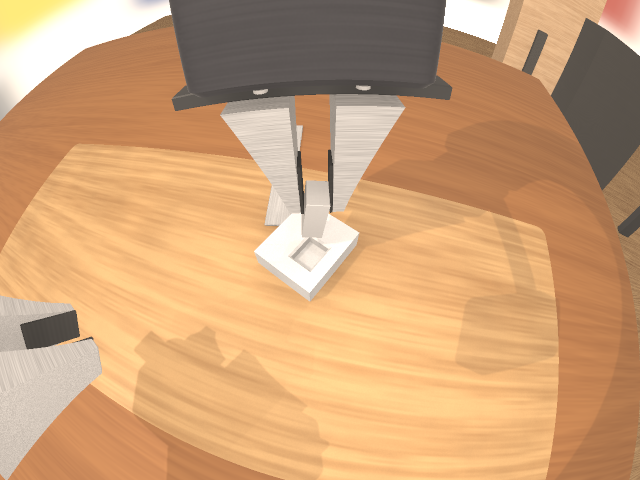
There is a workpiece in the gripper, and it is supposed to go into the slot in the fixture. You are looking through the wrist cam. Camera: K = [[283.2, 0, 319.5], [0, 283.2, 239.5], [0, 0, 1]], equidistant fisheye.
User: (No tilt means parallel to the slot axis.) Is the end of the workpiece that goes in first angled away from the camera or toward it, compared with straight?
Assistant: away

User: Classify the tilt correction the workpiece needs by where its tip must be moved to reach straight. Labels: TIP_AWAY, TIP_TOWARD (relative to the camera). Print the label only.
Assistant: TIP_TOWARD

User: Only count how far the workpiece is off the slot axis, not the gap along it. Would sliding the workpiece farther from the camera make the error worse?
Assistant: Yes

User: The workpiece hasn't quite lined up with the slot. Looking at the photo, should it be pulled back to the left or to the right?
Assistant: It should be pulled back to the left.

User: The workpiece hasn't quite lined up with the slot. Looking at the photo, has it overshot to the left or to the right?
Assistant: It has overshot to the right.

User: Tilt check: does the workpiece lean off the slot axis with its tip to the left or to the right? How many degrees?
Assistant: 5.9 degrees left

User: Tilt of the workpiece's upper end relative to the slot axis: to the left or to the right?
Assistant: Right

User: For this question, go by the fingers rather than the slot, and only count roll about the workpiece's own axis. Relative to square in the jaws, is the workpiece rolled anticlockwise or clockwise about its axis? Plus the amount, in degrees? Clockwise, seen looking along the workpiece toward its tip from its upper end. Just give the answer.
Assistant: 0.3 degrees clockwise

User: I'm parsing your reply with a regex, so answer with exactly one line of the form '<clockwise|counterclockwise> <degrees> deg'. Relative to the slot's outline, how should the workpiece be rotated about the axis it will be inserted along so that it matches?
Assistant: clockwise 39.7 deg

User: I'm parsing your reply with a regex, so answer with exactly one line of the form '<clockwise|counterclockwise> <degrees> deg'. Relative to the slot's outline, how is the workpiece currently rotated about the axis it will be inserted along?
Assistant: counterclockwise 39.7 deg

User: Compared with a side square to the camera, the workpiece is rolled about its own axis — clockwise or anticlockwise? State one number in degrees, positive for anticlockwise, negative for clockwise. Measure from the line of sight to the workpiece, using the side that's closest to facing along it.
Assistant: 10.3
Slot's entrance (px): (309, 251)
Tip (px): (311, 226)
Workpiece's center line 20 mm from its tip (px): (315, 206)
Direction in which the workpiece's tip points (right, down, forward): [-0.12, 0.45, 0.88]
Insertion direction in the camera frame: [-0.01, 0.52, 0.85]
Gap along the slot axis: 11.9 mm
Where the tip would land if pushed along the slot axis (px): (311, 237)
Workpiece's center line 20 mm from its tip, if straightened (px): (311, 203)
